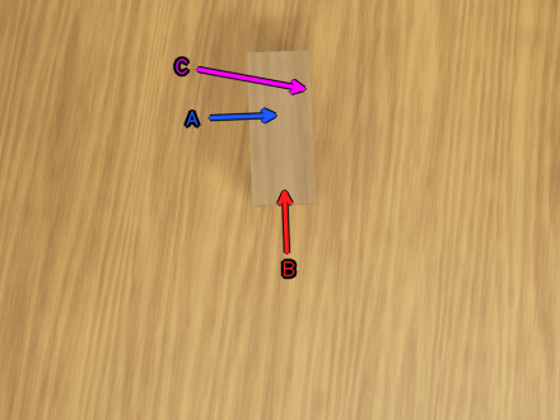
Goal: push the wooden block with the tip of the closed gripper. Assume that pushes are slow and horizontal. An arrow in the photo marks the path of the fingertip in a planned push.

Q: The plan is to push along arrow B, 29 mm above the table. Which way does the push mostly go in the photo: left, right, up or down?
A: up

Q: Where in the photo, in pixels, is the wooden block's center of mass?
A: (281, 131)

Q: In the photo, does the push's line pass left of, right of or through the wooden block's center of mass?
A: Through it

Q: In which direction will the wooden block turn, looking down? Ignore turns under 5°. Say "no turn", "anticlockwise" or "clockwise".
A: no turn
